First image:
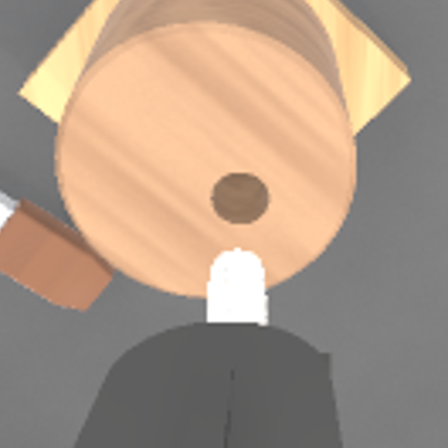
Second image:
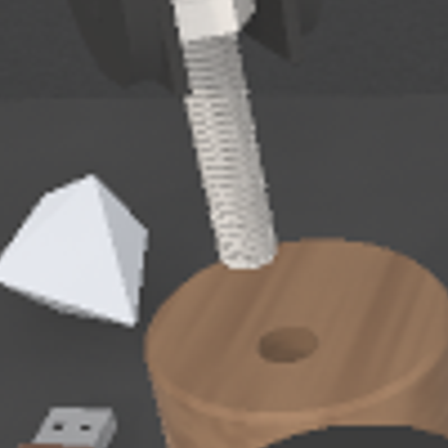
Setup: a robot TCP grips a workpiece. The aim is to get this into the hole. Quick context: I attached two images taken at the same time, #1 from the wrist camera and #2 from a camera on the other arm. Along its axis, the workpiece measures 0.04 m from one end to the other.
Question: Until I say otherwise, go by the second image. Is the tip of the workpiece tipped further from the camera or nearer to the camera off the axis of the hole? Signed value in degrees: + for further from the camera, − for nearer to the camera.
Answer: 1

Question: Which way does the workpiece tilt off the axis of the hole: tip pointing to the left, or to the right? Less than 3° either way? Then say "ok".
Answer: ok

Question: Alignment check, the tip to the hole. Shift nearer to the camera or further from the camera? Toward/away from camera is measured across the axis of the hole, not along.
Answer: further

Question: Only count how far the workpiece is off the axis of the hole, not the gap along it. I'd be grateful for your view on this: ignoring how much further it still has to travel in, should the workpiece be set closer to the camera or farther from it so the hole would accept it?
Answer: farther
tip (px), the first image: (237, 272)
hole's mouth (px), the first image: (240, 198)
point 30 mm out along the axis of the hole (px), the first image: (237, 299)
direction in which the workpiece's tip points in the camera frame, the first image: [-0.06, -0.54, 0.84]
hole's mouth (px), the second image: (288, 344)
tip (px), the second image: (248, 254)
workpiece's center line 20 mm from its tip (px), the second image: (222, 127)
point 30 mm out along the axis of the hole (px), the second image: (258, 165)
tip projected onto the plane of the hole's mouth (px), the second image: (266, 352)
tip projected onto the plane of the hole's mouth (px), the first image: (239, 218)
